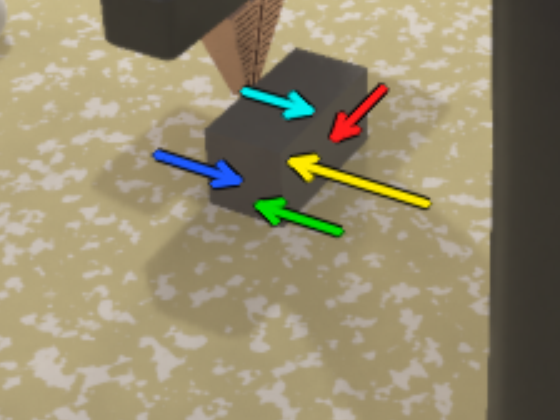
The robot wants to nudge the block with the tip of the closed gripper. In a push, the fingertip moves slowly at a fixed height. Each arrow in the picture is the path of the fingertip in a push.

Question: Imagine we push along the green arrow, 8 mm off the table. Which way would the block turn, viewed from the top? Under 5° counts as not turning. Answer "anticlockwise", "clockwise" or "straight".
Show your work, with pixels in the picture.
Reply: The push goes from (339, 231) to (259, 205).
In the picture, it goes mostly left.
The center of mass is at (289, 134). Projected to the push's height, it's at (290, 156).
The push's line passes below the center of mass.
Pushing left, below the center of mass, turns it clockwise.
Answer: clockwise
